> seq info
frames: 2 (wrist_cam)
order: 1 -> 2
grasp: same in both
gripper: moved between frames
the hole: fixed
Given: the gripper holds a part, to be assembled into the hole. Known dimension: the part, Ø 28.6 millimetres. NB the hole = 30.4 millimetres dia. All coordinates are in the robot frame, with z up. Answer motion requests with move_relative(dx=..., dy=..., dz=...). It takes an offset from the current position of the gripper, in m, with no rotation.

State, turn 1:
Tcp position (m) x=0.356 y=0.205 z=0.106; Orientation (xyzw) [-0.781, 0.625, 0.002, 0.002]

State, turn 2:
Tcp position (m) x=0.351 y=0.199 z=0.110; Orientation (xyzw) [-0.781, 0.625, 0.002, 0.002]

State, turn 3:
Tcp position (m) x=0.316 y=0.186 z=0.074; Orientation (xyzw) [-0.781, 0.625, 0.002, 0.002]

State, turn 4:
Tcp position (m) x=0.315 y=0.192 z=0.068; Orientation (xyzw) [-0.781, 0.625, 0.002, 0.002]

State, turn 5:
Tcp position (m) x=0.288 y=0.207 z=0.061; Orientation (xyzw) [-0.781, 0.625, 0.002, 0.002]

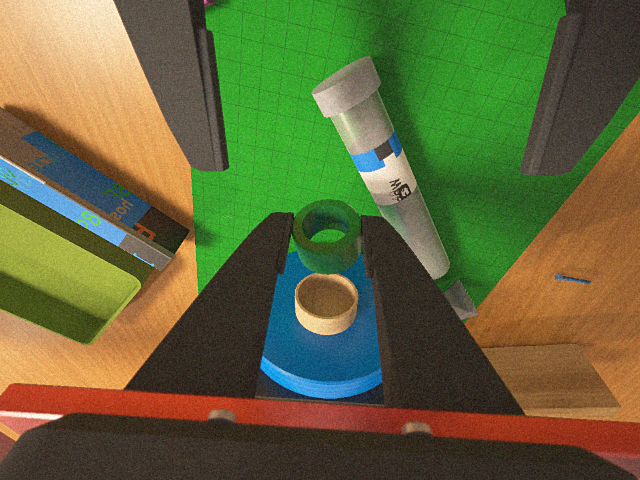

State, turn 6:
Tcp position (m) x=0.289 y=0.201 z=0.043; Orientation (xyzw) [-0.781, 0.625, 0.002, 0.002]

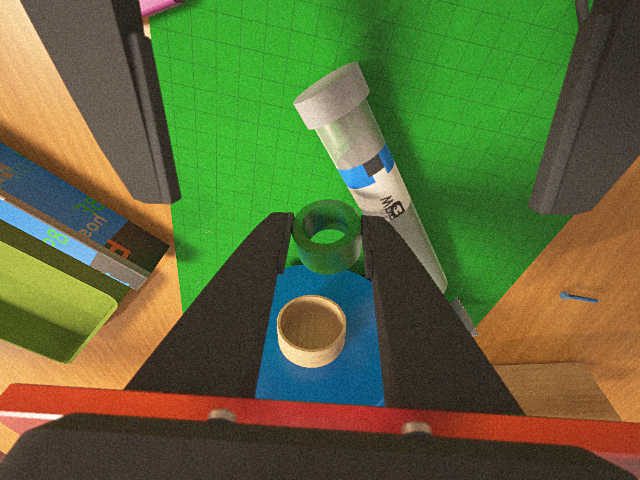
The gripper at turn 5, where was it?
x=0.288 y=0.207 z=0.061
